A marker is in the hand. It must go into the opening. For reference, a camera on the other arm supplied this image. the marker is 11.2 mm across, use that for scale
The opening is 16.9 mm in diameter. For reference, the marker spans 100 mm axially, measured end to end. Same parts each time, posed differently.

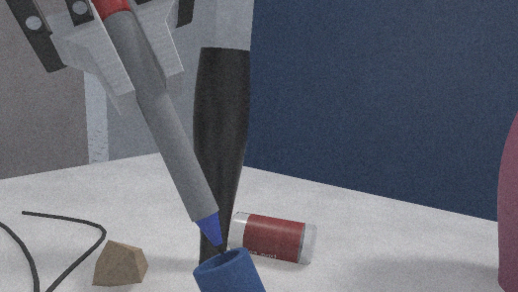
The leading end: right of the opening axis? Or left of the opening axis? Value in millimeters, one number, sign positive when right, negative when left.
2.1

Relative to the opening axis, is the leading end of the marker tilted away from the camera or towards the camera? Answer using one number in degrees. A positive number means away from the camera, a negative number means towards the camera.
0

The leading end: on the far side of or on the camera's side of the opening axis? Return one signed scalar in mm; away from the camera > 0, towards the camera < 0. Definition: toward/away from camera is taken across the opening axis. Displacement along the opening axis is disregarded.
-2.6

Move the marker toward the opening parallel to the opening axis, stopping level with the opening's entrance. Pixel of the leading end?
[225, 259]

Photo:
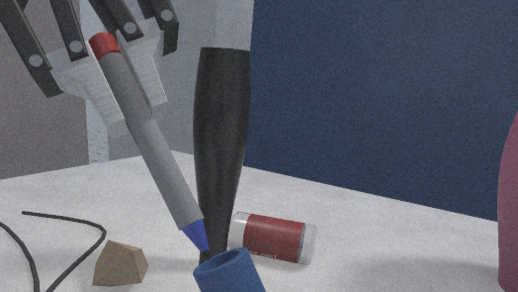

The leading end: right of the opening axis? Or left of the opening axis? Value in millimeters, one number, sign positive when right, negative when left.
-3.4

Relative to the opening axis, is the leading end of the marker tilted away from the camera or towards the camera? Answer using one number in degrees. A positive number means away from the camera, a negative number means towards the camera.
-10

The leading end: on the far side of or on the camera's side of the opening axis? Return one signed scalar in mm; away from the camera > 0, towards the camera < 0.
5.5

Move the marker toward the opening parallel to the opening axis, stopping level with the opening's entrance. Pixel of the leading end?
[210, 261]

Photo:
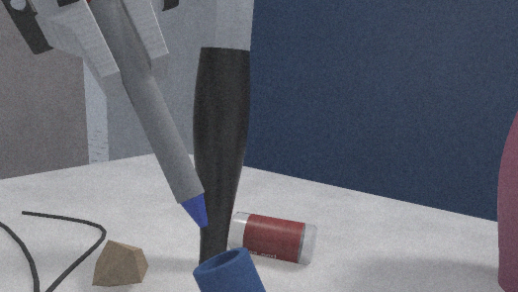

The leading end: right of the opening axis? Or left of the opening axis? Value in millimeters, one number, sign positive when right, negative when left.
0.0

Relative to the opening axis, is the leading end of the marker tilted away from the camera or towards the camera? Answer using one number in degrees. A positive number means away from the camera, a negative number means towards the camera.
0

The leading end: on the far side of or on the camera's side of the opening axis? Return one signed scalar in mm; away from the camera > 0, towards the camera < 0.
0.0

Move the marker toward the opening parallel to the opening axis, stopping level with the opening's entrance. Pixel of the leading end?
[219, 260]

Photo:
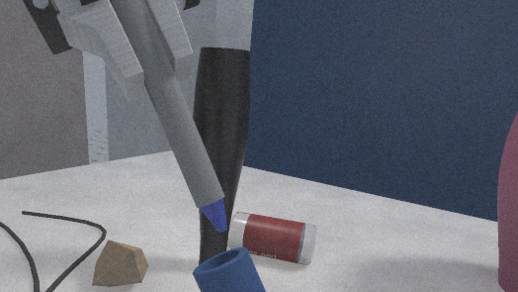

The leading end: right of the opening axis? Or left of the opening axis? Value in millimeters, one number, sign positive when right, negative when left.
5.7

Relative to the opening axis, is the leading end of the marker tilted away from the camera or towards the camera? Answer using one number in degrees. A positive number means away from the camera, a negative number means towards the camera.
2

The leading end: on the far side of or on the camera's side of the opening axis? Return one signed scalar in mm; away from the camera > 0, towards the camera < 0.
-2.4

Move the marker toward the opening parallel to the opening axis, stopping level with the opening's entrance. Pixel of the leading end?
[233, 255]

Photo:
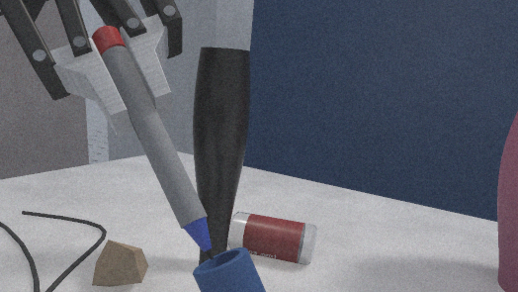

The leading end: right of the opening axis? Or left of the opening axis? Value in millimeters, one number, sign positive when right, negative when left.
-2.4

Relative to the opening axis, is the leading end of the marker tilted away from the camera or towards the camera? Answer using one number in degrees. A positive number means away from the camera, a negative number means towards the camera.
-12

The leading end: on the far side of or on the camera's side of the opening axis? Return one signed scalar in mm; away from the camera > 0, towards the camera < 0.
-0.3

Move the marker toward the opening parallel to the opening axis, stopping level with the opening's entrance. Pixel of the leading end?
[213, 263]

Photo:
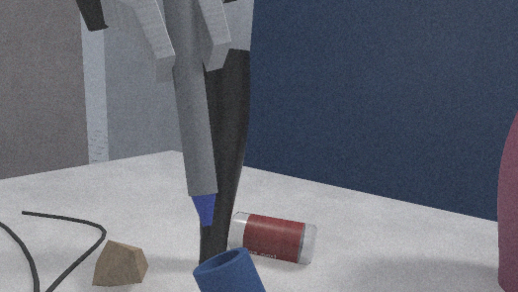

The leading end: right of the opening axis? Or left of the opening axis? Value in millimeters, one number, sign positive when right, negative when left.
0.1

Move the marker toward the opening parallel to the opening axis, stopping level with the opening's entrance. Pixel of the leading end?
[219, 260]

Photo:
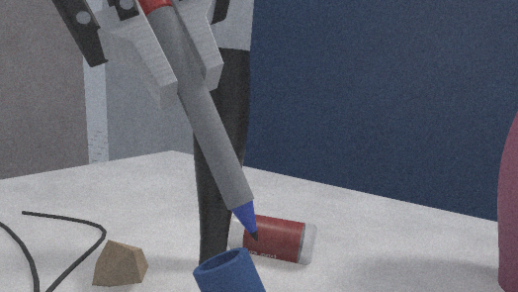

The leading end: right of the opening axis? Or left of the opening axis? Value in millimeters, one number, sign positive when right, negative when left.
16.3

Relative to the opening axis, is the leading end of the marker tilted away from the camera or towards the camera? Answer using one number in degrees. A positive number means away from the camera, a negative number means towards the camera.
0

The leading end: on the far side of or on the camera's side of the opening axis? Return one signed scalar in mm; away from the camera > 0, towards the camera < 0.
2.6

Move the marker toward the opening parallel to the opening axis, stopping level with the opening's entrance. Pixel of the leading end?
[257, 241]

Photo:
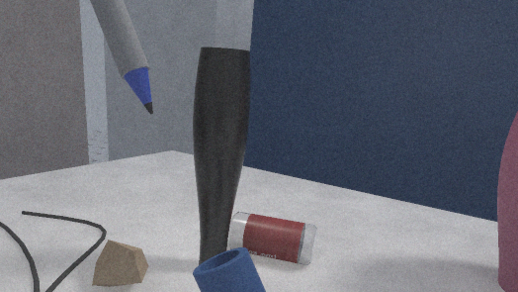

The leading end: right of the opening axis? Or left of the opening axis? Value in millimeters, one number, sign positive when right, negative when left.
-0.5

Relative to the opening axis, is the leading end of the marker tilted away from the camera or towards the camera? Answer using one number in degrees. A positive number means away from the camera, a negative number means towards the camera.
0

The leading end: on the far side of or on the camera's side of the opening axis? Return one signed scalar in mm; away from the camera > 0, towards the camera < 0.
6.2

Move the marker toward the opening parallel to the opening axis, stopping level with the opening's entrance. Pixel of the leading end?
[216, 257]
